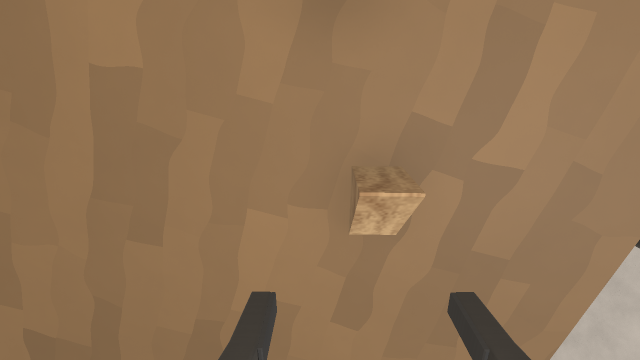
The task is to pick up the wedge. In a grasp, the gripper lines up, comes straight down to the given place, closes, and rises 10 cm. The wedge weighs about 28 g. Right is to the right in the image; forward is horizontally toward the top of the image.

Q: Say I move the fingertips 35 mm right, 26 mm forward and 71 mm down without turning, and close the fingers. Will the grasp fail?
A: No.
